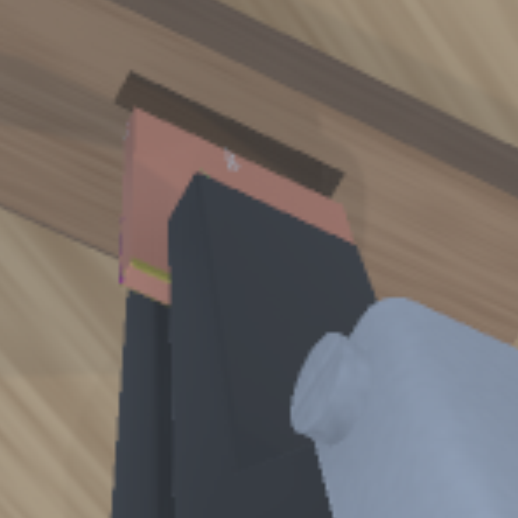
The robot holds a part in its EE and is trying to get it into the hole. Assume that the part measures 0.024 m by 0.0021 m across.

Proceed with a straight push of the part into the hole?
Yes. It's lined up and straight, so guide it straight in.
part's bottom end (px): [235, 164]
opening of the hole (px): [230, 138]
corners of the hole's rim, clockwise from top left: [130, 70], [345, 173], [327, 203], [112, 103]
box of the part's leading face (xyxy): [125, 106, 342, 220]
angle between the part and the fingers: 0°
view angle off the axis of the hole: 24°
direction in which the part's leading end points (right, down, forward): [-0.05, -0.29, 0.95]
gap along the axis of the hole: 6 mm
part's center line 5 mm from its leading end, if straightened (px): [238, 186]
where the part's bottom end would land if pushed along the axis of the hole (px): [232, 139]
